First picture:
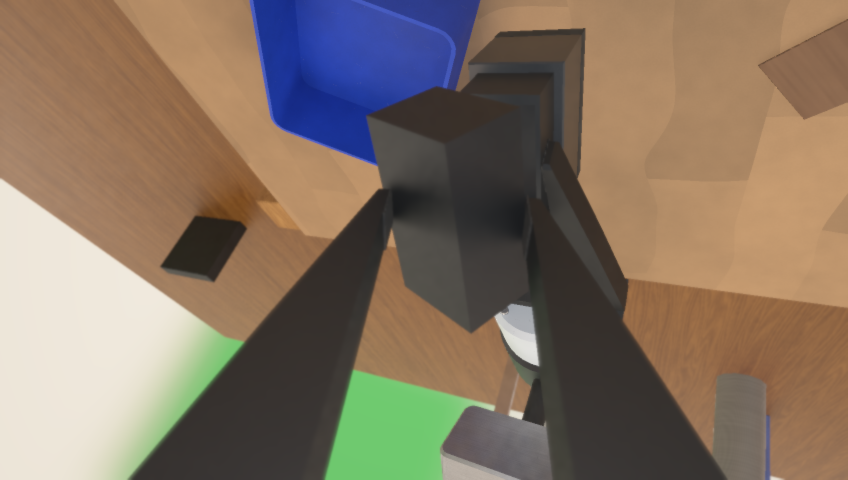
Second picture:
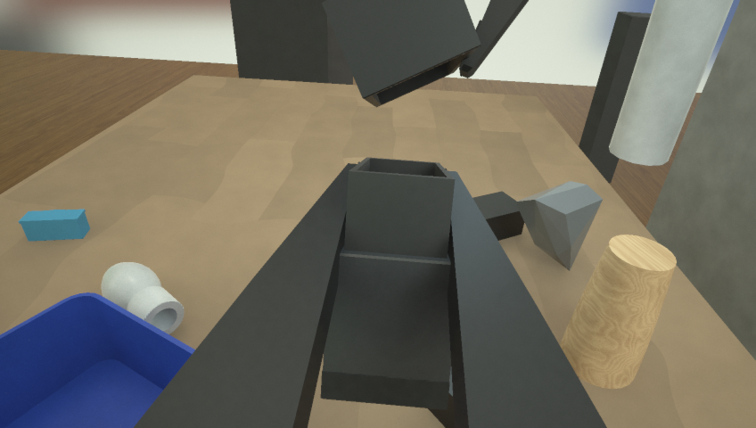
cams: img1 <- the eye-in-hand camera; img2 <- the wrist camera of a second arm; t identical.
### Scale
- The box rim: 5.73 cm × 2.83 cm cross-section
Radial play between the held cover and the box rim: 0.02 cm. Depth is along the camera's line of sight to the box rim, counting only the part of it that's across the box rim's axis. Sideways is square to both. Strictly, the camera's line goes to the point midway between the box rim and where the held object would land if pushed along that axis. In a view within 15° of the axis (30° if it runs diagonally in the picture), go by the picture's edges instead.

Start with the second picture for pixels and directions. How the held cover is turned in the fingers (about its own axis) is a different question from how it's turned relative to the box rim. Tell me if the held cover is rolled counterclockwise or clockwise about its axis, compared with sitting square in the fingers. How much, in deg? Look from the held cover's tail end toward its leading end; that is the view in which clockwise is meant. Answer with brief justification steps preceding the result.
Across its leading end, its midline runs from x=370, y=104 to x=464, y=62
Square in the fingers, that would run from x=372, y=104 to x=465, y=60
So it's rolled about 14° counterclockwise
=> 14° counterclockwise
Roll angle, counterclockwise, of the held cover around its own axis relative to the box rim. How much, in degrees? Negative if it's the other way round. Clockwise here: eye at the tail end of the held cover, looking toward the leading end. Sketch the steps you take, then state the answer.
Across its leading end, its midline runs from x=370, y=104 to x=464, y=62
Matched to the box rim, that would run from x=370, y=104 to x=464, y=61
So it's rolled about 0°
=> 0
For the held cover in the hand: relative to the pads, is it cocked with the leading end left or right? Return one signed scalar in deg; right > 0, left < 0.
45
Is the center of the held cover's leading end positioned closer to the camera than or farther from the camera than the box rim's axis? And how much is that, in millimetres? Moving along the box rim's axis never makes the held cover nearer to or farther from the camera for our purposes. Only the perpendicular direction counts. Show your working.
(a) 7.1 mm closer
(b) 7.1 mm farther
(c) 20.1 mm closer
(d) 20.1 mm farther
The second picture: leading end at x=417, y=83, box rim at x=402, y=166
The first picture: leading end at x=485, y=192, box rim at x=502, y=171
Let g be the gap along the axis, d the offset away from the second picture's camera, and s the offset to the right in the second picture
s ≈ 2.7 mm
In the second picture it looks 27.5 mm out along the axis: 1.0 g + 0.08 d = 27.5
In the first picture it looks 8.2 mm out along the axis: 0.54 g - 0.73 d - 0.42 s = 8.2
Solving: g = 26.9 mm, d = 7.1 mm
=> b
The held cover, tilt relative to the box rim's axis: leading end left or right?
Right
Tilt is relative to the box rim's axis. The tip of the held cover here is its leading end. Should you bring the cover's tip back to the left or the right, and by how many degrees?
The left, 28°
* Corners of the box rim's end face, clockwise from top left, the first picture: x=457, y=94, x=539, y=94, x=541, y=240, x=472, y=231
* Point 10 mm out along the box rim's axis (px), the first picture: x=493, y=184
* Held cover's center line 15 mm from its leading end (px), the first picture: x=449, y=212
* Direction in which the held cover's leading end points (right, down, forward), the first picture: [0.76, -0.46, 0.46]
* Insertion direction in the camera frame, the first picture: [0.38, -0.57, 0.73]
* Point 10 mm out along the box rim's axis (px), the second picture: x=404, y=135
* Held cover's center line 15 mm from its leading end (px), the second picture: x=399, y=39
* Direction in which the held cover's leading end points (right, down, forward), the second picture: [0.40, 0.90, 0.17]
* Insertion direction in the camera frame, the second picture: [-0.07, 0.98, 0.19]
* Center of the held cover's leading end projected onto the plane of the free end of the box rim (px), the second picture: x=410, y=165
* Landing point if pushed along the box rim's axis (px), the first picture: x=508, y=153
